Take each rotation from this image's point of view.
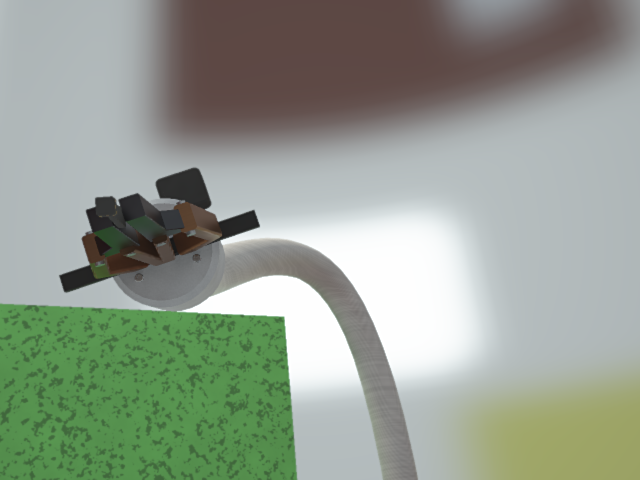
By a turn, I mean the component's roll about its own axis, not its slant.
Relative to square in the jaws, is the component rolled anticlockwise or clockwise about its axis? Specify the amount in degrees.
clockwise, 14 deg
